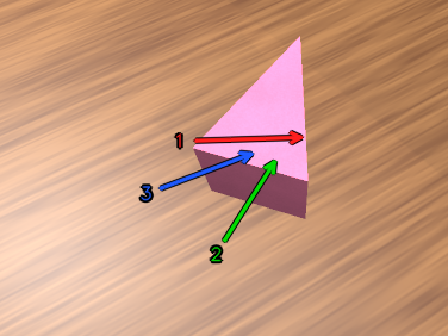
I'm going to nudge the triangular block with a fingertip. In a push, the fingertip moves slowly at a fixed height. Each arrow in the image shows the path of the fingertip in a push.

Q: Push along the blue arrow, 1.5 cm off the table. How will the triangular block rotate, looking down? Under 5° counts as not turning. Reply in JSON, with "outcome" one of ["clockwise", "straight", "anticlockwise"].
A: {"outcome": "straight"}
